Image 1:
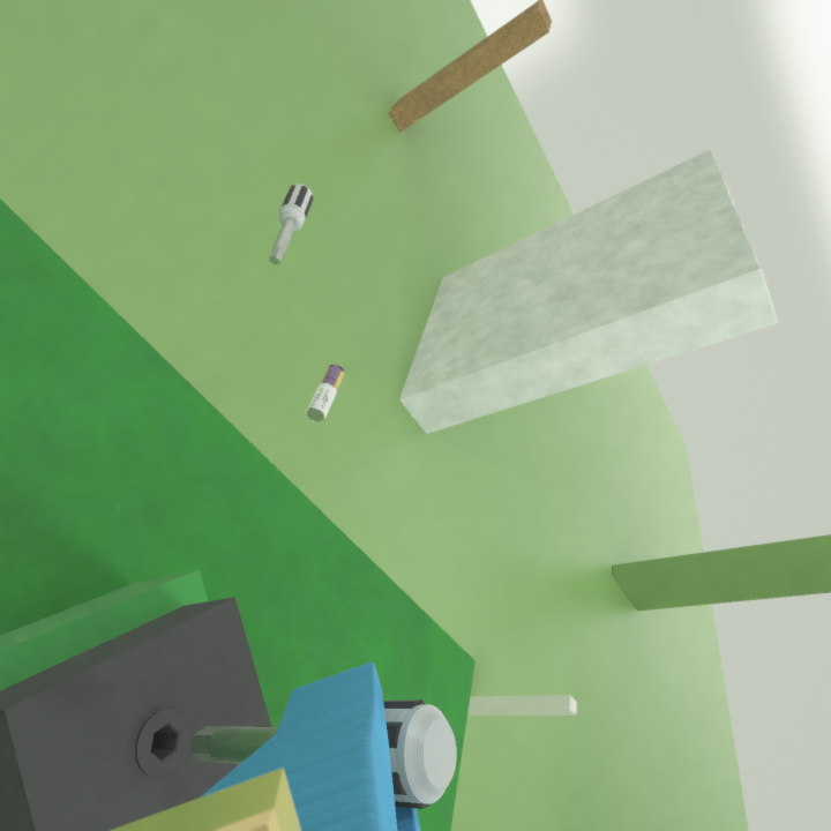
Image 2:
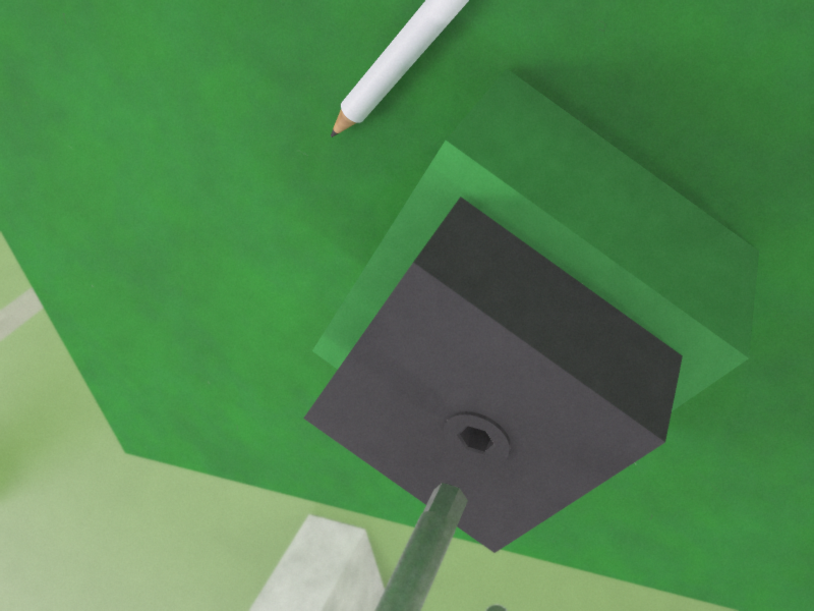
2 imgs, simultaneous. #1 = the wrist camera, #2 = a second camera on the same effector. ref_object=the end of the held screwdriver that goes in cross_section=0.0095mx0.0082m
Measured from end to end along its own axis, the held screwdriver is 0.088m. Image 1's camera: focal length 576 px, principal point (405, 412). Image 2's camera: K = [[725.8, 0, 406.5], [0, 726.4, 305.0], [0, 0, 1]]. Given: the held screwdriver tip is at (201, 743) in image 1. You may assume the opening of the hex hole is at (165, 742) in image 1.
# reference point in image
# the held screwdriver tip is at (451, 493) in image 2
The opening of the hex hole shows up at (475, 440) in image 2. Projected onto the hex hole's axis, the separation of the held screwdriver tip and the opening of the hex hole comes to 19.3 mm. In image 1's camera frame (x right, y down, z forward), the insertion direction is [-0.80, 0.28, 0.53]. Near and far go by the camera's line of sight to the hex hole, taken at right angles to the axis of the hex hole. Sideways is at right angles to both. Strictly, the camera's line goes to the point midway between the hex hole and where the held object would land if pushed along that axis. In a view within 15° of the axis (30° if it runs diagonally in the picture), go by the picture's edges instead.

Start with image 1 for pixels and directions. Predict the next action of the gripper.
It's lined up and straight, so guide it straight in.
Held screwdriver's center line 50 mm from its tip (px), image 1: (319, 748)
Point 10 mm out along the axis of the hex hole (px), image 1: (183, 742)
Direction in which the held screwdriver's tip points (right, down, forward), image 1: [-0.80, 0.28, 0.53]
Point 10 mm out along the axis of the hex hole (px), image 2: (463, 466)
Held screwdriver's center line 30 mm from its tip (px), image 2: (405, 592)
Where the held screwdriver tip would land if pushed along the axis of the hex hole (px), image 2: (475, 440)
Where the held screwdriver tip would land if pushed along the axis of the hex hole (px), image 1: (165, 742)
